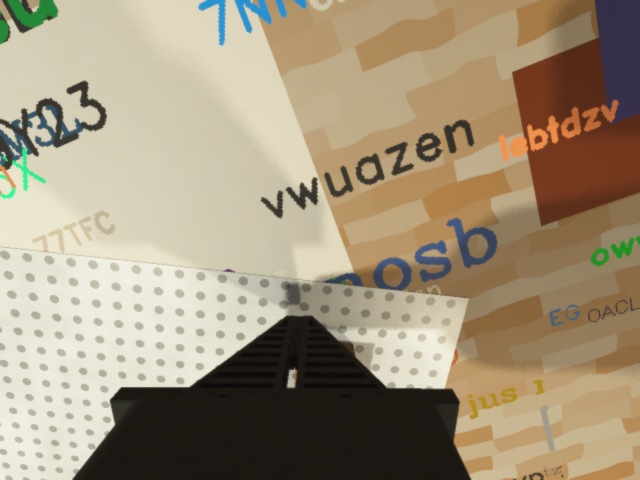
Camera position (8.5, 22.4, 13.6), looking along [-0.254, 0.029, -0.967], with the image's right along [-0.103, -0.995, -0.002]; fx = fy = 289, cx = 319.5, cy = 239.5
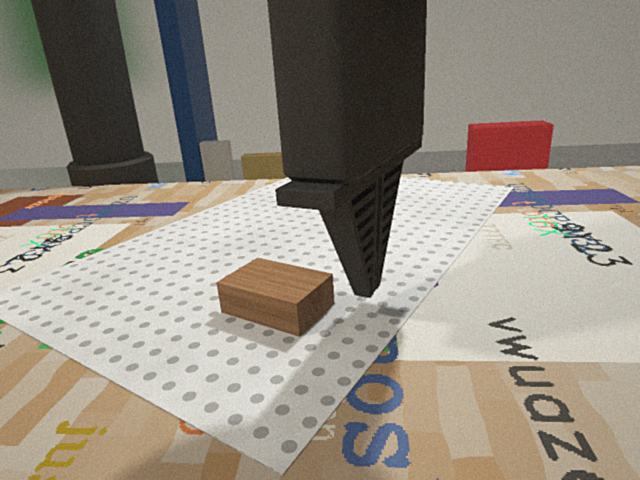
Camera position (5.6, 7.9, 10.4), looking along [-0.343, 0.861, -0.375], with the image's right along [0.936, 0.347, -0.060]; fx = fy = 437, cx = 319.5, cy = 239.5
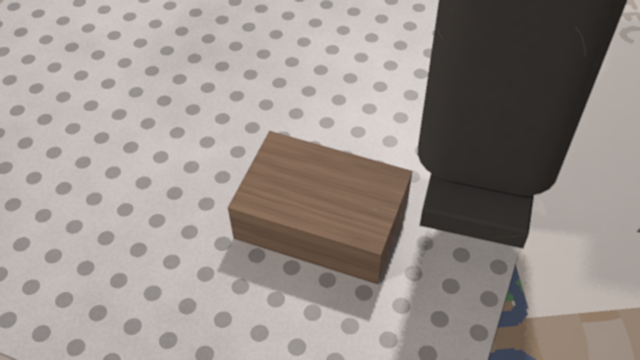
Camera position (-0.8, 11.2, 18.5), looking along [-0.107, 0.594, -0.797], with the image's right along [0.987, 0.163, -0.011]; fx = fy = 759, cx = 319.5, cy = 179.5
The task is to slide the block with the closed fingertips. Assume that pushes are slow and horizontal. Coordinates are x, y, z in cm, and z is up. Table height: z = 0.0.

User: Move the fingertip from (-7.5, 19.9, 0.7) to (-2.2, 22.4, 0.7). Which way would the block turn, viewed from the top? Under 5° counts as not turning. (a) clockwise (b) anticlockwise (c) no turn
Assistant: b
